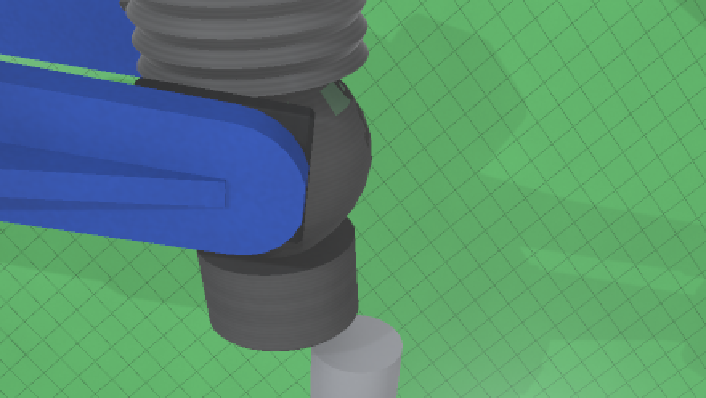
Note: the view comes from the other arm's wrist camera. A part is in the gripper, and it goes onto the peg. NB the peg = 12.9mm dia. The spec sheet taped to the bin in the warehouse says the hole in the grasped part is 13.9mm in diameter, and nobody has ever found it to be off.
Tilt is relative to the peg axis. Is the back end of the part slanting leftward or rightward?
It slants leftward.
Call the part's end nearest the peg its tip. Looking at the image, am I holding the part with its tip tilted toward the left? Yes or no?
No
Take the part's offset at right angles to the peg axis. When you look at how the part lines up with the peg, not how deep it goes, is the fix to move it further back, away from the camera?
No
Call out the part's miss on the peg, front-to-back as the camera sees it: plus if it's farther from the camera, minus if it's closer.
+2.2 mm
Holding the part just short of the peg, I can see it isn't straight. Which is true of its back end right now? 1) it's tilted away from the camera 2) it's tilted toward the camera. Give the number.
1
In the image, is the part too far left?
Yes
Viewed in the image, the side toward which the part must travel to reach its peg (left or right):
Right
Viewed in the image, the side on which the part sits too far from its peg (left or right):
Left
